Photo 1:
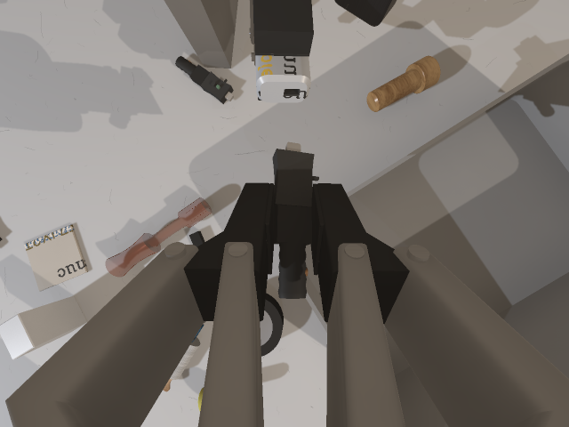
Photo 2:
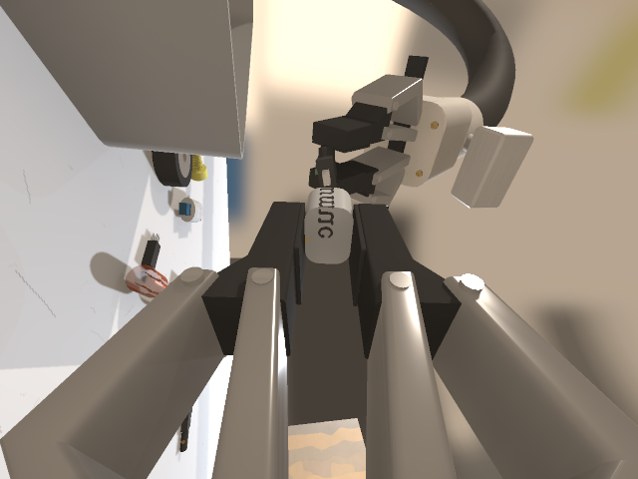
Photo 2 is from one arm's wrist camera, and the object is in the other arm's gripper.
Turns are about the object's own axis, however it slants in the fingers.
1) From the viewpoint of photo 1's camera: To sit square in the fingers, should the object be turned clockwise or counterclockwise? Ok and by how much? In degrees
counterclockwise, 15°
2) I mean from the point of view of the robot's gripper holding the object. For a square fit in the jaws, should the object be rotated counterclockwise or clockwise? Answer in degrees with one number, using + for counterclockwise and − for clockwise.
+15
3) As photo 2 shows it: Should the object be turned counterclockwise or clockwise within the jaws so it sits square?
clockwise
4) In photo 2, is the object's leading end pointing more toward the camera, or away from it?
toward
